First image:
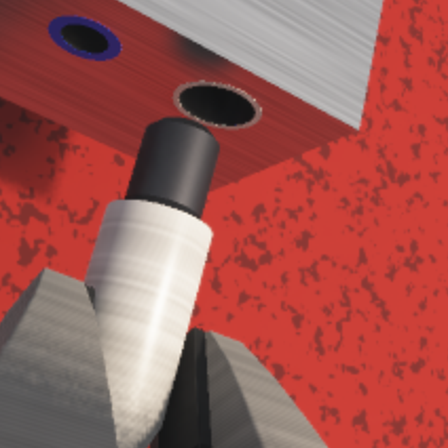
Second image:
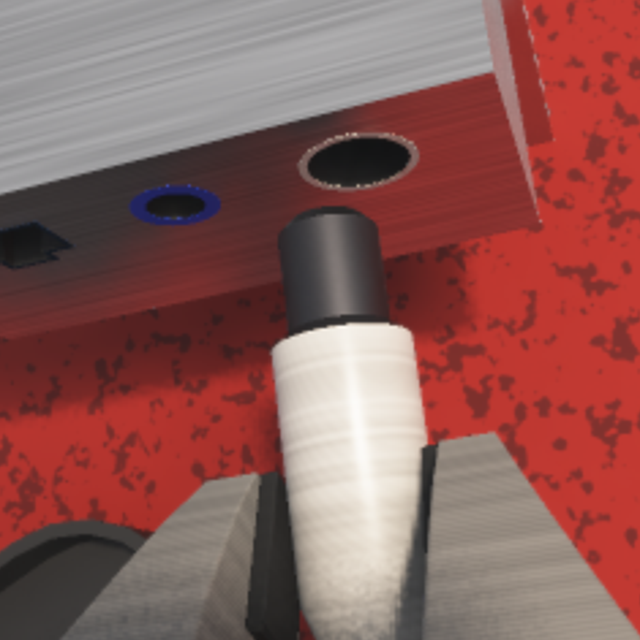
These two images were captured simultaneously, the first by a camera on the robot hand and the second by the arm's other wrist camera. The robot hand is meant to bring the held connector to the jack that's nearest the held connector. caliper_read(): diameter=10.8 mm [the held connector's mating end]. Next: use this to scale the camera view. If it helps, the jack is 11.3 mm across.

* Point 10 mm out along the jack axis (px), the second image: (370, 247)
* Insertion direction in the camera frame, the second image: [-0.12, -0.95, 0.28]
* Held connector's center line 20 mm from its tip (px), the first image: (147, 263)
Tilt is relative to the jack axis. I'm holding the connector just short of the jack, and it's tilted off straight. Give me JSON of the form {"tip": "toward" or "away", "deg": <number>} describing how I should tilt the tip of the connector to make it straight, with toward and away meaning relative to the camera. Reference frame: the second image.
{"tip": "away", "deg": 2}
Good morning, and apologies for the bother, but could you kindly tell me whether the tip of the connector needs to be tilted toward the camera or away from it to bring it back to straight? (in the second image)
Away
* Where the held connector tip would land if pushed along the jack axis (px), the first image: (195, 92)
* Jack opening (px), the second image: (358, 162)
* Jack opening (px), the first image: (216, 106)
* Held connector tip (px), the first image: (185, 129)
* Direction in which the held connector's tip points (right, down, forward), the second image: [-0.13, -0.96, 0.24]
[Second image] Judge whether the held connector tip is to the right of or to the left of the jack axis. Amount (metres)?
0.0043 m left
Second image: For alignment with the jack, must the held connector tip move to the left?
No
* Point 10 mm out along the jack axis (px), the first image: (201, 167)
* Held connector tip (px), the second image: (325, 219)
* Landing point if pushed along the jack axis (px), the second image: (319, 168)
